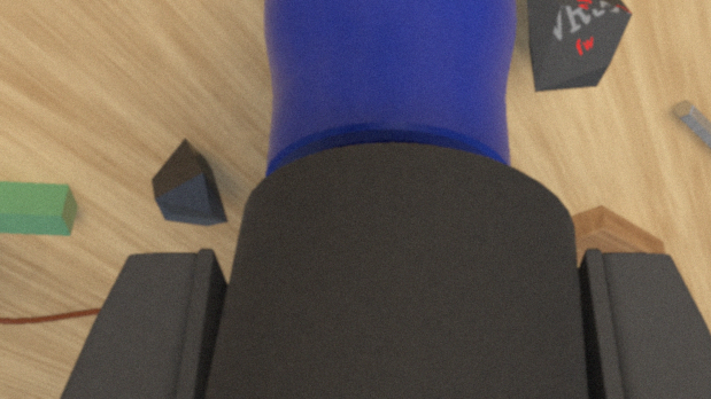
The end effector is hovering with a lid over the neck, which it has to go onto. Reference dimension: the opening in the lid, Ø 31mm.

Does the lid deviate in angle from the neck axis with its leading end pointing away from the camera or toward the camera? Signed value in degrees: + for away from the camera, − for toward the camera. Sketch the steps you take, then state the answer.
If it were straight, the lid would be seen about 65° from end-on
It's seen about 62° from end-on
Its rear end leans 65 - 62 = 3° toward the camera, so its leading end points away from the camera
Answer: 3
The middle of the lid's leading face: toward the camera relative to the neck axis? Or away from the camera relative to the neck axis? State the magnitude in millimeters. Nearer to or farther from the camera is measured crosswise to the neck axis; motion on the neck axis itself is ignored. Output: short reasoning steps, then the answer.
Leading end at [408, 234], neck at [388, 191]
Gap along the axis ≈ 9.4 mm
Pushed straight on, it lands at [407, 157]
Its miss has a component of 33.9 px toward the camera
Scale that way ≈ 4.14 px/mm
Offset = 33.9 / 4.14 = 8.2 mm
Answer: toward, 8.2 mm
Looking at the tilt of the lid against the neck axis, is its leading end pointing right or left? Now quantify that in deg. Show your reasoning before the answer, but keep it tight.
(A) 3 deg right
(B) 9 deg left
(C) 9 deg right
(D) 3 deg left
Leading end at [408, 234]
10 mm back along its center line: [402, 325]
If it were straight, that would be at [408, 327]
The difference has a component of 6.4 px left
At about 10.1 px/mm, that's 6.4 / 10.1 = 0.6 mm
Its rear end leans asin(0.6 / 10) = 3° that way, so its leading end points right
Answer: A
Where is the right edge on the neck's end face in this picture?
[507, 191]
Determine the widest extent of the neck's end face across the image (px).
238 px
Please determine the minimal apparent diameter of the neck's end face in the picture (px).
112 px
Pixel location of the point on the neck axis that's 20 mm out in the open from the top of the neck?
[387, 359]
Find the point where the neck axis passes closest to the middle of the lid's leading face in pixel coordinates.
[388, 265]
